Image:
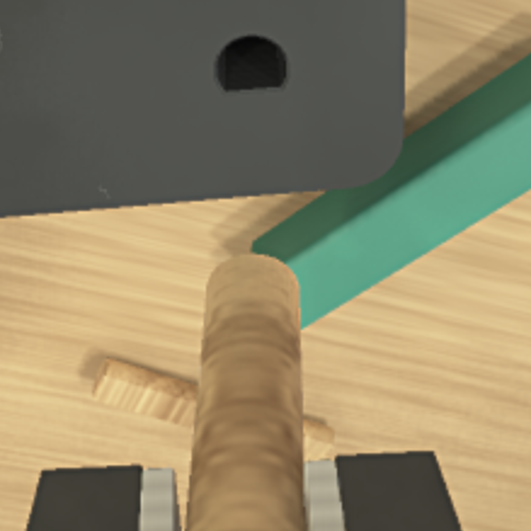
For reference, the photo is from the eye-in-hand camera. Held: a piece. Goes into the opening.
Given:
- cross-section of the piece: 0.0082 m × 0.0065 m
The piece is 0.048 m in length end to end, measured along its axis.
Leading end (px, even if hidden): (253, 288)
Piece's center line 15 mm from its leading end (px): (249, 410)
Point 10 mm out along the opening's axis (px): (253, 109)
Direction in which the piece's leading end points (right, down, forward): [0.01, -0.66, 0.75]
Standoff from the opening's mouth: 44 mm
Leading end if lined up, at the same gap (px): (262, 293)
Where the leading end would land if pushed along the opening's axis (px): (244, 66)
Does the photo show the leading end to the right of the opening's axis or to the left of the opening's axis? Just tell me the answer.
Left
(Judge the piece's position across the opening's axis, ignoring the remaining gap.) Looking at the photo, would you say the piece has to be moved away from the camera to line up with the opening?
Yes
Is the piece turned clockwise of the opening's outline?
Yes.
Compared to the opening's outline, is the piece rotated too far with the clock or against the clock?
with
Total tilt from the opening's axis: 2°
